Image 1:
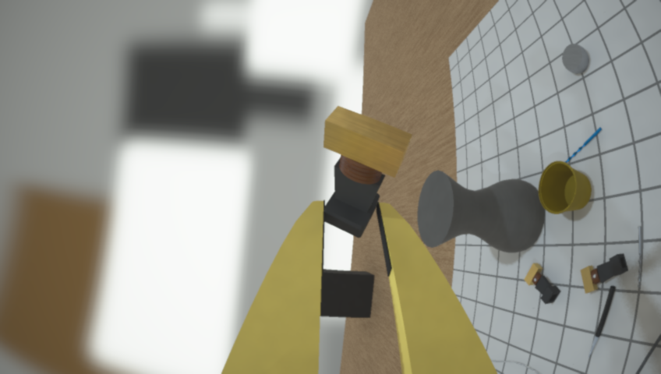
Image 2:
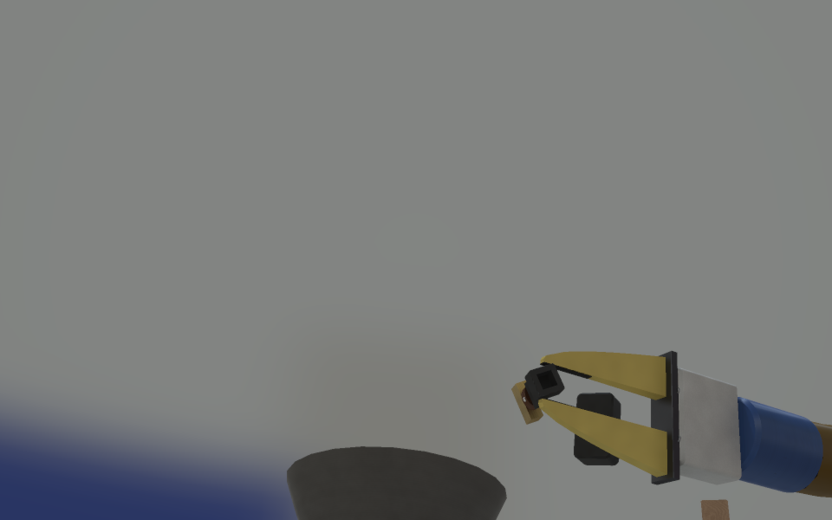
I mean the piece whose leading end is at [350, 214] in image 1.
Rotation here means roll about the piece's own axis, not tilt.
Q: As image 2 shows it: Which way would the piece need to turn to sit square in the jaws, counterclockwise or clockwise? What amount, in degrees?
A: 27° clockwise
